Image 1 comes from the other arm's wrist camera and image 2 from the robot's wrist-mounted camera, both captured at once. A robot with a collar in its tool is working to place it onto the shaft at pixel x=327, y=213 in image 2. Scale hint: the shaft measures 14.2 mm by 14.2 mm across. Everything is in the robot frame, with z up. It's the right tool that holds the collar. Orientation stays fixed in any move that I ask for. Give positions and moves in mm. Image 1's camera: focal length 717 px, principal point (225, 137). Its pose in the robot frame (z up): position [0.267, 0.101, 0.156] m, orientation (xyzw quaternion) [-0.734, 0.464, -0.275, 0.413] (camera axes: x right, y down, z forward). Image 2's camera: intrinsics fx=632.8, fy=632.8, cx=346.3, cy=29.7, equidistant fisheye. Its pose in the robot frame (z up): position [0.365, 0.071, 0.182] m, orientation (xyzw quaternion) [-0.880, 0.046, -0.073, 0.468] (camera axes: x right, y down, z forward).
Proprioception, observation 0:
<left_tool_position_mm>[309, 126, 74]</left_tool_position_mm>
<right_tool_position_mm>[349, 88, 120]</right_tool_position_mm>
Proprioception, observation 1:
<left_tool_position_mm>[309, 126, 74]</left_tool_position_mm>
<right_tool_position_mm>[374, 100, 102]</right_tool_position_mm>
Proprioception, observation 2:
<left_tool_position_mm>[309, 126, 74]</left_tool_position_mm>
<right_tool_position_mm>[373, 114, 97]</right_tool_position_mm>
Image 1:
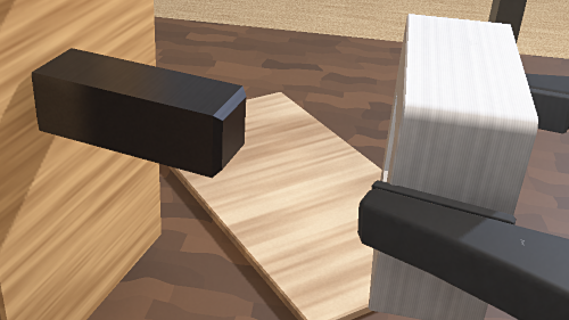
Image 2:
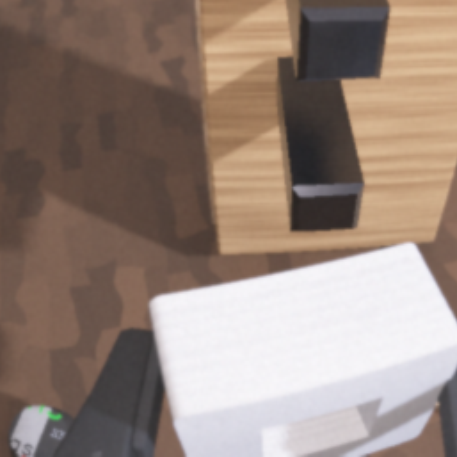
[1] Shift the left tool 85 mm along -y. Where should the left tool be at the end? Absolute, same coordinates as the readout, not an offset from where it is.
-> [309, 41, 74]

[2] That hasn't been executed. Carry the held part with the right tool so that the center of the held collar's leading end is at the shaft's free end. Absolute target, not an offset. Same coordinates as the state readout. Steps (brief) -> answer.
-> Now at [373, 114, 97]
Move by [11, 33, -10]
x: 373 + 11 = 384
y: 114 + 33 = 147
z: 97 - 10 = 87
=> [384, 147, 87]

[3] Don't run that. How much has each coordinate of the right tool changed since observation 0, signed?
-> [24, 26, -23]
